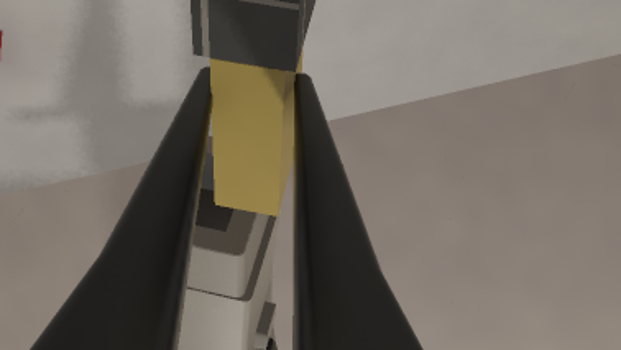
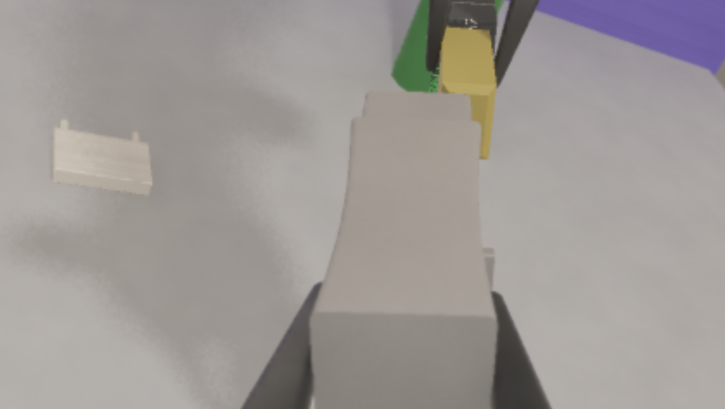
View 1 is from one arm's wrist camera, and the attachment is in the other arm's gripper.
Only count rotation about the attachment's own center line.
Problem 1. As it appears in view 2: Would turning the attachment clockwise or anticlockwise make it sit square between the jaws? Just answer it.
Clockwise
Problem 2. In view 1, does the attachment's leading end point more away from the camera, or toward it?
Toward
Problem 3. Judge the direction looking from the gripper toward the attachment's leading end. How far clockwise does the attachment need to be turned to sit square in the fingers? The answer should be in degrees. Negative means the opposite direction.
+1.9
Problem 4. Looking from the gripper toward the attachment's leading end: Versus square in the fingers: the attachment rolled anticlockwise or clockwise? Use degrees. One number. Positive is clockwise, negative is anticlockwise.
-1.9
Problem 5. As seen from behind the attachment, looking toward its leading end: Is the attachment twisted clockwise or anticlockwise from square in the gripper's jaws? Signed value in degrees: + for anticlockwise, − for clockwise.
+1.9
